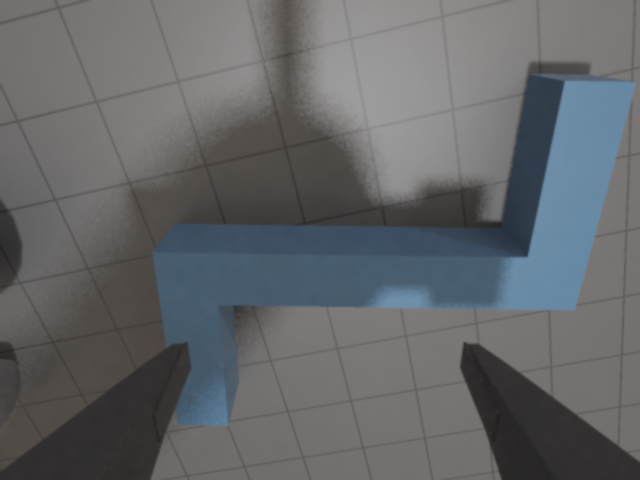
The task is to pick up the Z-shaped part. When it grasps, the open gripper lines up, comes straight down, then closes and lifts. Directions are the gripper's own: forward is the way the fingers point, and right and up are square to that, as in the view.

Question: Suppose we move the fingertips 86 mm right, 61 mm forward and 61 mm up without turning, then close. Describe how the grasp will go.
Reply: It's held firmly, and lifts cleanly.
